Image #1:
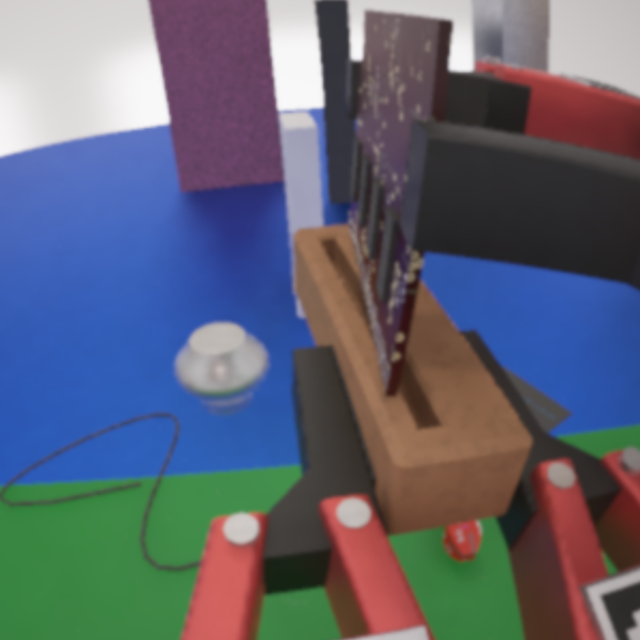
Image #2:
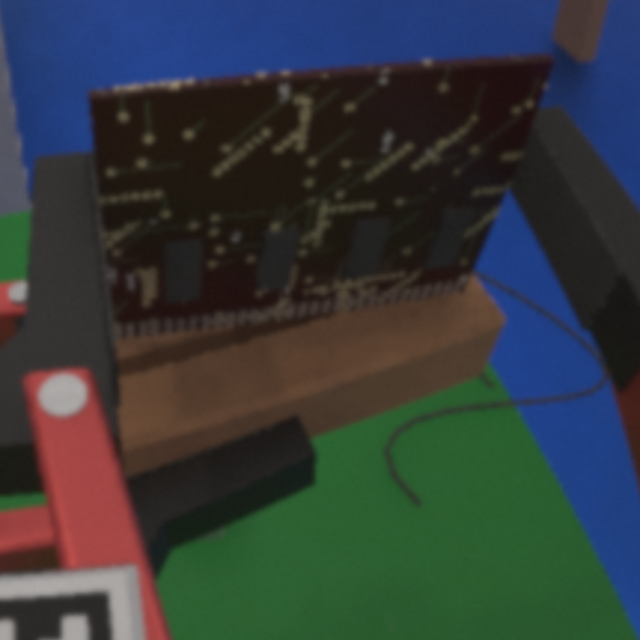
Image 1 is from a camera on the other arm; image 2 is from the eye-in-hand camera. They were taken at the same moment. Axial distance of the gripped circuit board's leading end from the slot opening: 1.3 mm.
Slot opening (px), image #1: (368, 306)
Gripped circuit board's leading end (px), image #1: (367, 291)
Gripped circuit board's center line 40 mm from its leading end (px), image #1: (391, 70)
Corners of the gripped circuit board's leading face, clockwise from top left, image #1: (349, 229), (356, 230), (395, 393), (384, 392)
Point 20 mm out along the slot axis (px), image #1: (373, 201)
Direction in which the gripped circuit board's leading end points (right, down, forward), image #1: [0.02, 0.78, 0.63]
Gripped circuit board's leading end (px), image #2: (296, 314)
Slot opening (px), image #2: (276, 321)
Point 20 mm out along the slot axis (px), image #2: (286, 234)
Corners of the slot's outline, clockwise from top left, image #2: (88, 364), (430, 264), (440, 277), (94, 381)
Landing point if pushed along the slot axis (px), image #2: (295, 319)
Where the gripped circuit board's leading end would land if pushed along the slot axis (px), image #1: (367, 297)
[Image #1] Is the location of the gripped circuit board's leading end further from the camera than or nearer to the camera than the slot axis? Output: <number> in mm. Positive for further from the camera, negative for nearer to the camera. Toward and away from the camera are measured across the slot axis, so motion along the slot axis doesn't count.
3.2
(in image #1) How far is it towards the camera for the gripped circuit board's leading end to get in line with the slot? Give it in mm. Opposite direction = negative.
3.2
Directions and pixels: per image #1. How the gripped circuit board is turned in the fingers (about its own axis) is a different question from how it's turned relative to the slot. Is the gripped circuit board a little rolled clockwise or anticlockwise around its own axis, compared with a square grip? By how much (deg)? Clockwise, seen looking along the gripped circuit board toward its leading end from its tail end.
0 deg
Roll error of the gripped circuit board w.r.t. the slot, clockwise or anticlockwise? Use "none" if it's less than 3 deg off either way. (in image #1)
Clockwise
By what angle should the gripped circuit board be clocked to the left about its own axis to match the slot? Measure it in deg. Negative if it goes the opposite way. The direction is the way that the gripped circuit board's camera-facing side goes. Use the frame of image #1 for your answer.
-10
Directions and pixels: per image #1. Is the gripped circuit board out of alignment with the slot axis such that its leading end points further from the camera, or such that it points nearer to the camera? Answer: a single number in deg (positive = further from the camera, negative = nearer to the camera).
-1
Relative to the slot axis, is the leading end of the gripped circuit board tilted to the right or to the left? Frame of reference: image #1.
Left
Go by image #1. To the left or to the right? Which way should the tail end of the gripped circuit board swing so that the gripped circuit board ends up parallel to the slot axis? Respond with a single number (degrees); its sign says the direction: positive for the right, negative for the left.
-4
